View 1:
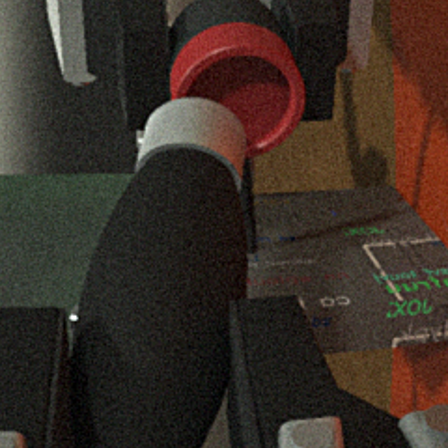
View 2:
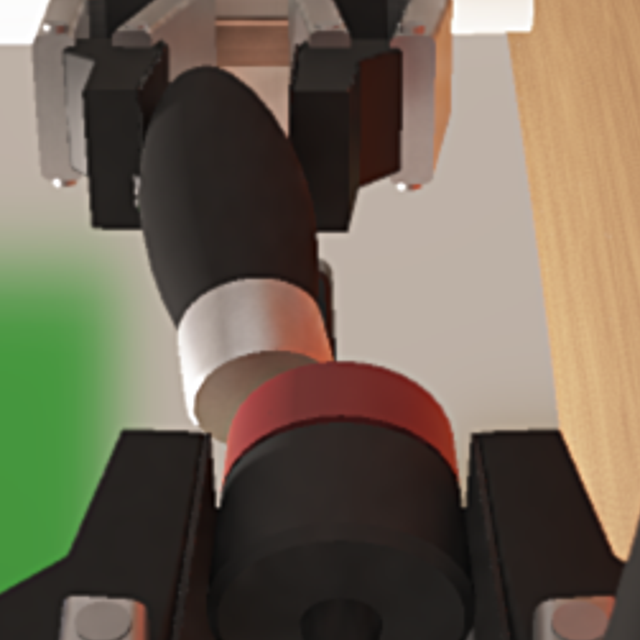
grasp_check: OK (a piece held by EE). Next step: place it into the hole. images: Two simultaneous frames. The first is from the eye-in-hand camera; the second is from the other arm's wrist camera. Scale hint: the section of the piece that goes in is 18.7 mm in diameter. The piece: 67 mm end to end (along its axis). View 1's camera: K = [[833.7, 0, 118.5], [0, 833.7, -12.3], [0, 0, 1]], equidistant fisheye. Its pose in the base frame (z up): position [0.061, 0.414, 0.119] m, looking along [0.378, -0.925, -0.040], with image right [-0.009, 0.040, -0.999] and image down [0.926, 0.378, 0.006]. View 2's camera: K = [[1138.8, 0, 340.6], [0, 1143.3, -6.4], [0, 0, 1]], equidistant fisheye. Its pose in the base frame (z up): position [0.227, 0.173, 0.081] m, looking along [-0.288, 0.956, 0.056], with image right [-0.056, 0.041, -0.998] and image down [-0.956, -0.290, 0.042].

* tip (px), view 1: x=196, y=133
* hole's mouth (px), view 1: x=240, y=105
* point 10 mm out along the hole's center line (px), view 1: x=246, y=132
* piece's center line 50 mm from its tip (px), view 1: x=150, y=365
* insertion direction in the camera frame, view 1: [0.00, -0.38, 0.93]
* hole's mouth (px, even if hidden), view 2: x=341, y=449
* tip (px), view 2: x=264, y=401
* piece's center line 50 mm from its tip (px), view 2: x=216, y=162
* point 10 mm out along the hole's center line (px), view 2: x=341, y=398
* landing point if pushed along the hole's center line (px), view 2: x=260, y=443
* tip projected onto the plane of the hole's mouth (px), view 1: x=192, y=111

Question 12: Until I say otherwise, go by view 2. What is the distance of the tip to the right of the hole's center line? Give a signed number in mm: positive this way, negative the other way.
-9

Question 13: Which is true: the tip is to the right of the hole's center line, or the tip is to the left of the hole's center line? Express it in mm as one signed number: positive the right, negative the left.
-9

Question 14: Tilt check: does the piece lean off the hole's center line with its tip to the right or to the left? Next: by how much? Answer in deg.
right, 12°

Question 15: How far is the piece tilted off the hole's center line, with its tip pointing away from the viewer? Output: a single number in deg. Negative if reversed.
11

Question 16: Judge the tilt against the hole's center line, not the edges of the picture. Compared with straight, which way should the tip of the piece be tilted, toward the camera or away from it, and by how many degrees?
Toward the camera, 11°
